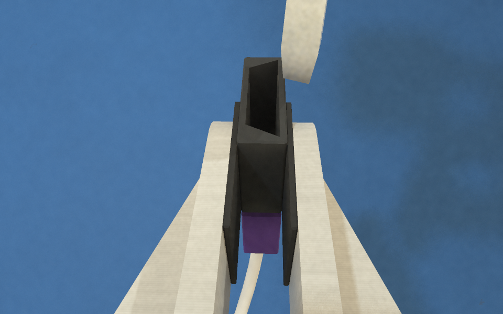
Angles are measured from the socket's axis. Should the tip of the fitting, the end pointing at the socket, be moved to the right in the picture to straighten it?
Yes
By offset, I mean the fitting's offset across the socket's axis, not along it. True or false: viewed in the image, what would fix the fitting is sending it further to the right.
False
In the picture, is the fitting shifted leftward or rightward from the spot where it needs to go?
It's shifted rightward.
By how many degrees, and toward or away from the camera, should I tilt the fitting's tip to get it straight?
24 degrees, away from the camera.
